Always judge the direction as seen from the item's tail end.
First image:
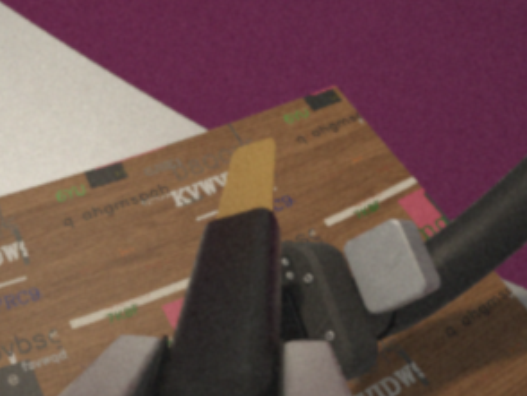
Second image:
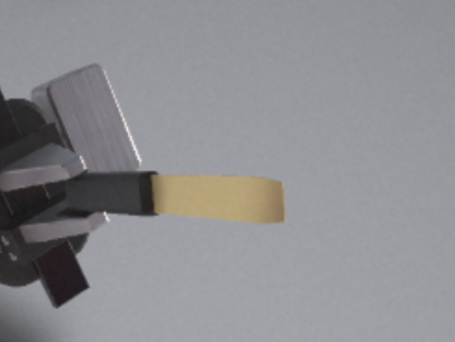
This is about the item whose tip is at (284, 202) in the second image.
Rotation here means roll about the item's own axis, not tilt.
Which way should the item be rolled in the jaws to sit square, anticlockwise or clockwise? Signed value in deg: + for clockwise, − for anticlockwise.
18

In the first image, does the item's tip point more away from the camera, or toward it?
away
